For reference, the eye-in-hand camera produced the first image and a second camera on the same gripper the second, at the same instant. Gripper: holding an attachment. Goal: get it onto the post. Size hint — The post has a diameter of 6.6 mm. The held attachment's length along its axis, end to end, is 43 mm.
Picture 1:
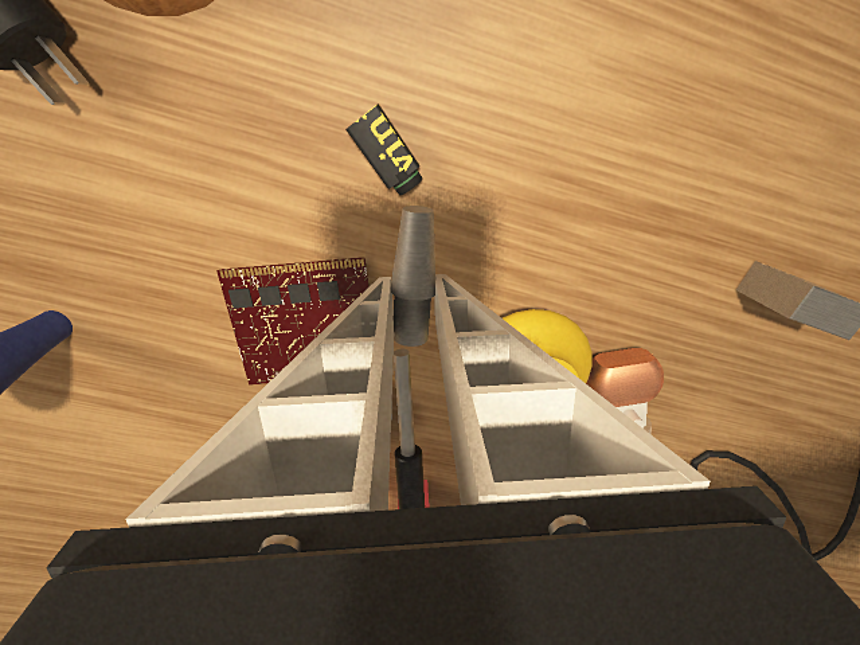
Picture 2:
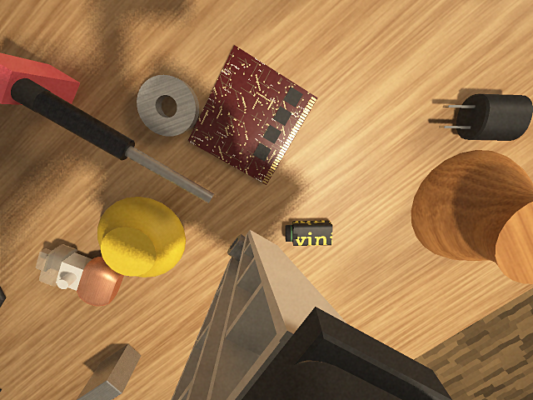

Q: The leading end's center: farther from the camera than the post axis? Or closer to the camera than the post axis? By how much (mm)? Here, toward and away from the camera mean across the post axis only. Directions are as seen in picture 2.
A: Closer, 25.2 mm
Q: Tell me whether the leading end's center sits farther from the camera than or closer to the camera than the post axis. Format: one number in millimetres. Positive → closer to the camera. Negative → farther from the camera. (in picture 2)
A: 25.2
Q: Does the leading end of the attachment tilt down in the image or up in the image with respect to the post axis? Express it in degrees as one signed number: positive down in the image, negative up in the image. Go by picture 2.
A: -6.3
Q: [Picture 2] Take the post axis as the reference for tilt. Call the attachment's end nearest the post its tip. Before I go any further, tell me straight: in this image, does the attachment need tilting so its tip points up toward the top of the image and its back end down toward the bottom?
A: No
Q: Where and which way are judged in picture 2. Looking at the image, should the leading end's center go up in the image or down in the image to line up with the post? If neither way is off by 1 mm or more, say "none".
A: Up
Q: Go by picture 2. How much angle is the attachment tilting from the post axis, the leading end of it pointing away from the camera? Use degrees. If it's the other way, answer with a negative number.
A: -0.3
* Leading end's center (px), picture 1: [410, 338]
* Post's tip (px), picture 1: [401, 352]
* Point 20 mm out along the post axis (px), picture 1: [398, 308]
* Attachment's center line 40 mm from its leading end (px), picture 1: [417, 220]
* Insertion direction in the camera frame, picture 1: [0.03, 0.91, 0.42]
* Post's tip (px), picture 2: [211, 198]
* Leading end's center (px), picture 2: [234, 243]
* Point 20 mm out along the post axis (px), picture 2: [240, 215]
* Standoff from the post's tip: 21.2 mm
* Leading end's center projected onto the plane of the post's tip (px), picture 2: [196, 222]
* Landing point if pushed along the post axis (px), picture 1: [413, 391]
